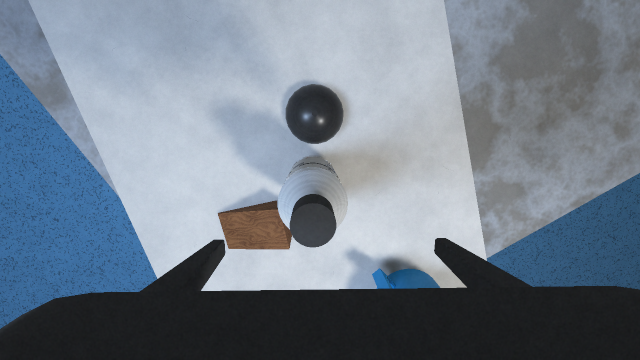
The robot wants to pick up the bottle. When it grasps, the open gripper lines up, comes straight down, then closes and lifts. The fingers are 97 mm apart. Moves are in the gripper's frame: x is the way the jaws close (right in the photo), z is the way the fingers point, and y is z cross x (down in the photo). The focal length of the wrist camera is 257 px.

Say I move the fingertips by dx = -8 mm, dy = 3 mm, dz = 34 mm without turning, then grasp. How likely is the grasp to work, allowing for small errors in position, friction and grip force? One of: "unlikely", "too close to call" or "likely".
too close to call

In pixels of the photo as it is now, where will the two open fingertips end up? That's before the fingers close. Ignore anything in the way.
(230, 224) and (393, 223)
